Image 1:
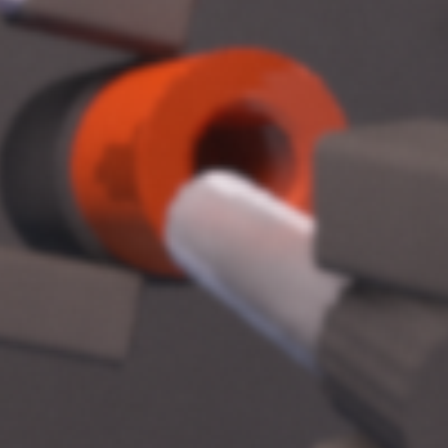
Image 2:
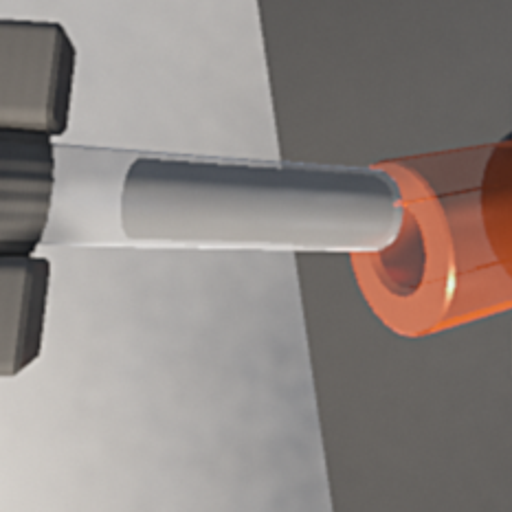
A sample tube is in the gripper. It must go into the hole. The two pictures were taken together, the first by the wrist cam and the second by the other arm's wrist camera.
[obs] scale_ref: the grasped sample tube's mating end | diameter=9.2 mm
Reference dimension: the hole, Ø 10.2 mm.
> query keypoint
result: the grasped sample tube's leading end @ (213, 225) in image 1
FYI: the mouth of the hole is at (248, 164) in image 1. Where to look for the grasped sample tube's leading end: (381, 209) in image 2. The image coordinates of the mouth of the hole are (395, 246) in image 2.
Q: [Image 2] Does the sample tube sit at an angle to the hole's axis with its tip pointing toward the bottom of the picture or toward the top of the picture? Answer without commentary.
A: Down
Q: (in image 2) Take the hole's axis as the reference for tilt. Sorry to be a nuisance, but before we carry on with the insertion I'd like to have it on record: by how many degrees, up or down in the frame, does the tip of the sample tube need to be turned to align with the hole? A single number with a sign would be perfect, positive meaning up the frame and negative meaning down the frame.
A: +11°
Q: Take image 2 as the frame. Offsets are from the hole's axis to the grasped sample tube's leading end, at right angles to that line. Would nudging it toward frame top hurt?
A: Yes
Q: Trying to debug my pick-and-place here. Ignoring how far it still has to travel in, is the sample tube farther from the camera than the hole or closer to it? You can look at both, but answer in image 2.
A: Closer
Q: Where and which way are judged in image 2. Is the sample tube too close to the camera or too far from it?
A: Too close
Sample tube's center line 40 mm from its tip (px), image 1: (398, 350)
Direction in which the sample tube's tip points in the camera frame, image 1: [-0.24, -0.02, 0.97]
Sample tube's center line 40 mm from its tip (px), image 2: (26, 192)
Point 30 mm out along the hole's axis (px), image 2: (164, 299)
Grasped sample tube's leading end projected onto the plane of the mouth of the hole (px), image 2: (415, 203)
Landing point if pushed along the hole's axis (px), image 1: (195, 224)
